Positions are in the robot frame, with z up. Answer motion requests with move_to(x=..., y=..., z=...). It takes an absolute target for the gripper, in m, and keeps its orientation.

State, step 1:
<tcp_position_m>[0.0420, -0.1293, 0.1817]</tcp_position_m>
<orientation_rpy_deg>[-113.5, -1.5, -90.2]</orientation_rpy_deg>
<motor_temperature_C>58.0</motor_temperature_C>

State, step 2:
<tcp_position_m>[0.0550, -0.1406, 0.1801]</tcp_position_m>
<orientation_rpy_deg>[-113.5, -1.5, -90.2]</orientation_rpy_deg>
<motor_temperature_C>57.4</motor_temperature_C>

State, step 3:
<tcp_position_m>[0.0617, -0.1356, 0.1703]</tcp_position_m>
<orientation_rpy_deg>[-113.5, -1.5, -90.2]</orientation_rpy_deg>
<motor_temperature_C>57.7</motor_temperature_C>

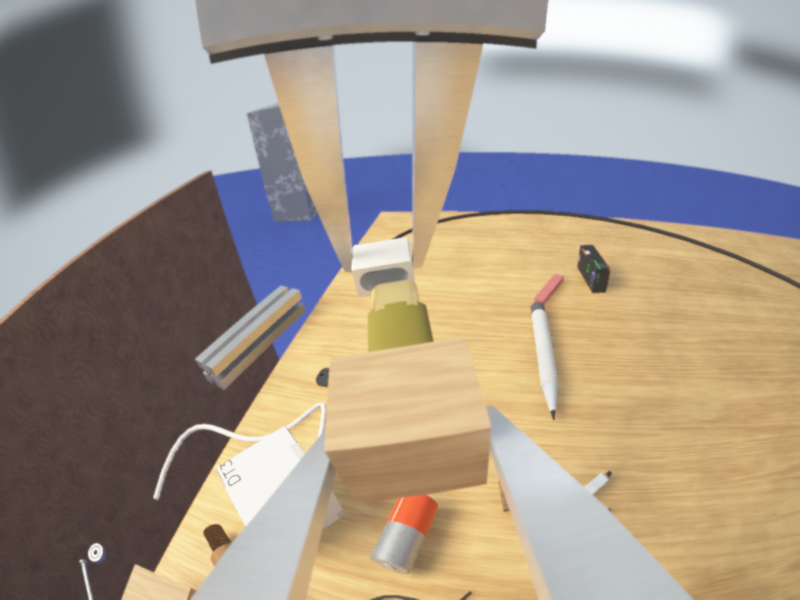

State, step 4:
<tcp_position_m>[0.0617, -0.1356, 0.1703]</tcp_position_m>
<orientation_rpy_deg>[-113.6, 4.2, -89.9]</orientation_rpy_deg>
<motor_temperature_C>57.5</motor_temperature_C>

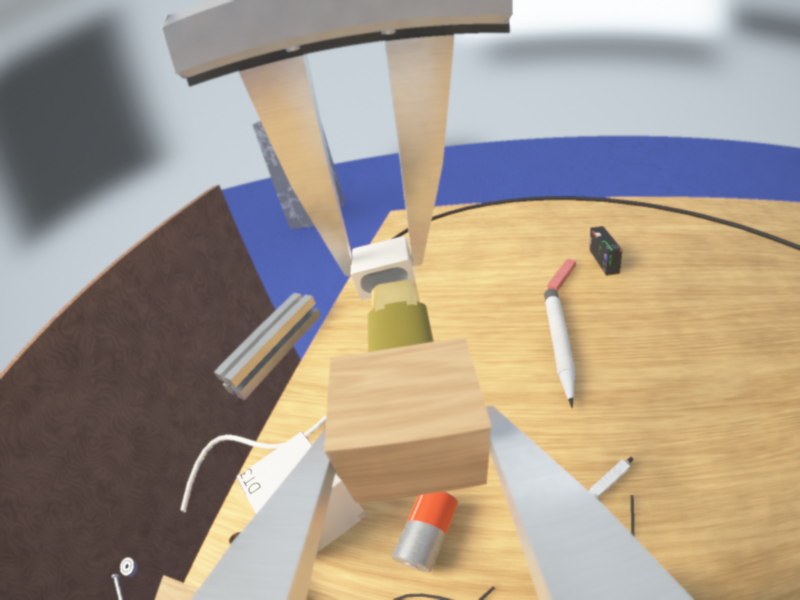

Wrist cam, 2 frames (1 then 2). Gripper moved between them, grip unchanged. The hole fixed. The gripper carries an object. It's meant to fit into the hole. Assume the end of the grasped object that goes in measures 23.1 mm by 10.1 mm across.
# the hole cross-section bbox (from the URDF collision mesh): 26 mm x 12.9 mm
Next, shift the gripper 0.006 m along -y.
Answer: move_to(x=0.0617, y=-0.1416, z=0.1703)
